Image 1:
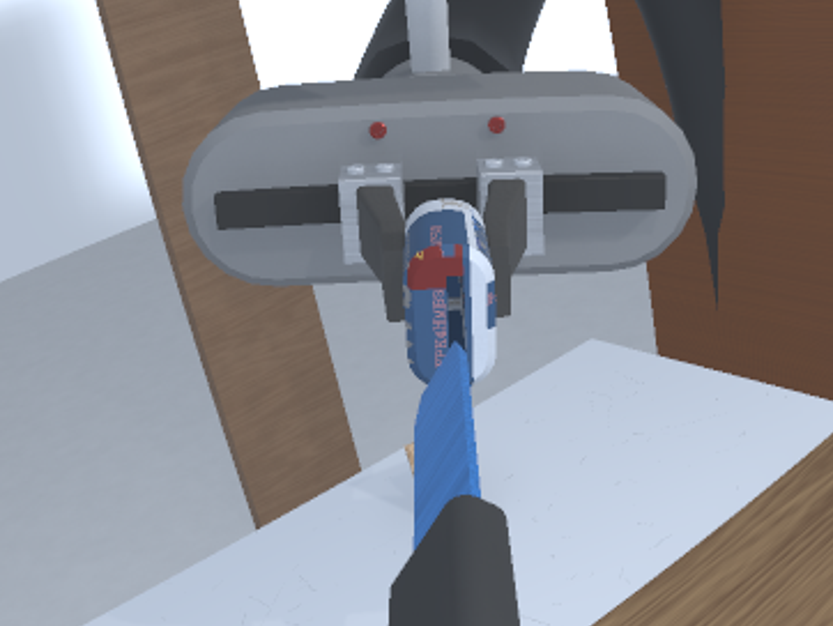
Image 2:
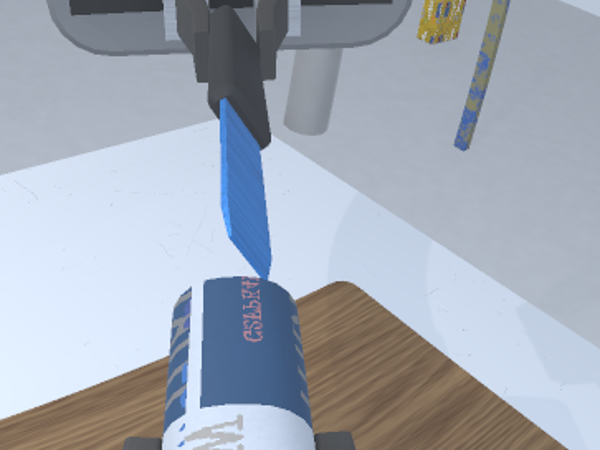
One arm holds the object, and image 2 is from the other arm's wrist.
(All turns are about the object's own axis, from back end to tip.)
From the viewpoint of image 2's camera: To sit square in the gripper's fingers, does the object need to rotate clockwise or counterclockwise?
Clockwise
